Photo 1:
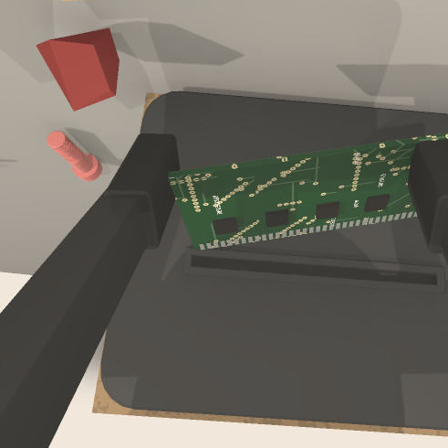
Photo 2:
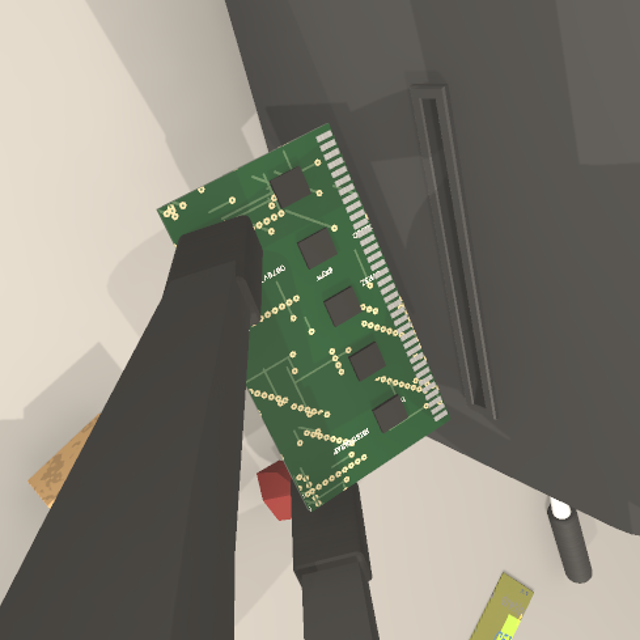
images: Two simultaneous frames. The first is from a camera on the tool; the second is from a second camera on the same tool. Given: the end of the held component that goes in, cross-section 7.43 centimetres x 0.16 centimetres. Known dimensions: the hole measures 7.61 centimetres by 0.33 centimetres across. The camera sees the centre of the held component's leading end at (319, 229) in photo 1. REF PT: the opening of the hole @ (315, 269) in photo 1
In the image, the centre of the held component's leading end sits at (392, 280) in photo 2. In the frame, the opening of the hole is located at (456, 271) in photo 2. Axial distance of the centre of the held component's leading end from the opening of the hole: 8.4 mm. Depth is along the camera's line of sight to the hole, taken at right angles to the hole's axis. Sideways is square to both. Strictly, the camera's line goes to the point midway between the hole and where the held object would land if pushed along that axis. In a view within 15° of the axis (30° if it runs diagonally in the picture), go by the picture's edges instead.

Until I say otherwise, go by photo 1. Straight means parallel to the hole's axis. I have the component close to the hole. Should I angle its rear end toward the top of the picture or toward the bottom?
Bottom

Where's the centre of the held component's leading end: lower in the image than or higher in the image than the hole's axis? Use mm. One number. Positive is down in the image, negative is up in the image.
-10.7

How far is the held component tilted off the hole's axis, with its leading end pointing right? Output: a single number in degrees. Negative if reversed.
3

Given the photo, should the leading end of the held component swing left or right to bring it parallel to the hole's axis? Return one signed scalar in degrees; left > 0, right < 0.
3

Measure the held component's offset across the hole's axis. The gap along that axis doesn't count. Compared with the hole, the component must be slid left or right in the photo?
Left

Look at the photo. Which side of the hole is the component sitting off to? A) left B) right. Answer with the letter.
B

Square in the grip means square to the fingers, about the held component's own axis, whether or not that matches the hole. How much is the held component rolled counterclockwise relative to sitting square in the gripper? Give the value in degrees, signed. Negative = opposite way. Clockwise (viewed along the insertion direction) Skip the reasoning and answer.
11

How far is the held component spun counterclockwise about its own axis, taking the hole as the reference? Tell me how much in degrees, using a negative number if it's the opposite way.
13

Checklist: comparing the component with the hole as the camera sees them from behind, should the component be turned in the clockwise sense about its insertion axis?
Yes
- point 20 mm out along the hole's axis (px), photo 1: (322, 259)
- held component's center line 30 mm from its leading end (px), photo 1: (325, 174)
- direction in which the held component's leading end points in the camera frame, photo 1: [0.00, 0.53, 0.85]
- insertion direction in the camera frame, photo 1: [-0.05, 0.30, 0.95]
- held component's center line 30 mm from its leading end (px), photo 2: (277, 348)
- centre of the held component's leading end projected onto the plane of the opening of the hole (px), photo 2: (417, 262)
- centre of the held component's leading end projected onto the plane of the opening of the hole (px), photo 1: (317, 235)

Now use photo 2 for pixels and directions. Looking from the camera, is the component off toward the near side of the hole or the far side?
Far side

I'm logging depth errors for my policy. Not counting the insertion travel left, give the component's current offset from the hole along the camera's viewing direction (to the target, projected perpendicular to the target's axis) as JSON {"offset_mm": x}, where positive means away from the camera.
{"offset_mm": 8.3}
